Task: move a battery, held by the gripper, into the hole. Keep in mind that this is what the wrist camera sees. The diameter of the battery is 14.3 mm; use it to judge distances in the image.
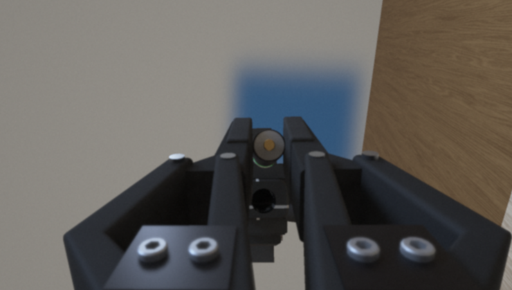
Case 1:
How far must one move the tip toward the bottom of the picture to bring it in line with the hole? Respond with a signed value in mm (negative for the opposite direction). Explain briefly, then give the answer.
Tip at (264,155), hole at (263,200)
Gap along the axis ≈ 6.7 mm
Pushed straight in, it lands at (264,156)
Its miss has a component of 44.5 px toward the top of the picture
Scale that way ≈ 1.69 px/mm
Offset = 44.5 / 1.69 = 26.3 mm
Answer: 26.3

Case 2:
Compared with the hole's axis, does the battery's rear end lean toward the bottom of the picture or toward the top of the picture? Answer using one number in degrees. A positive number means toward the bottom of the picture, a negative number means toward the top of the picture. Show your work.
Tip at (264,155)
50 mm back along its center line: (269,145)
If it were straight, that would be at (269,145)
The difference has a component of 0.0 px toward the bottom of the picture
At about 2.31 px/mm, that's 0.0 / 2.31 = 0.0 mm
Its rear end leans asin(0.0 / 50) = 0° that way
Answer: 0

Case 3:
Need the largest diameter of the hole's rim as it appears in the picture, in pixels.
25

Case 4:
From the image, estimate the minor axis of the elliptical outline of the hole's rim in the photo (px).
25

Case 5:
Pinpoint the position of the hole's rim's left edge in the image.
(251,200)

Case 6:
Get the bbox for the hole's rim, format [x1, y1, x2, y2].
[251, 188, 275, 213]

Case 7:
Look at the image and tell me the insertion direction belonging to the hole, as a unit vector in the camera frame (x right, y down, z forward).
[0.02, 0.12, 0.99]

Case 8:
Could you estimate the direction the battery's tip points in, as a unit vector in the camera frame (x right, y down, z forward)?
[0.02, 0.12, 0.99]

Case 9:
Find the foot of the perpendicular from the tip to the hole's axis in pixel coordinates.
(264,201)
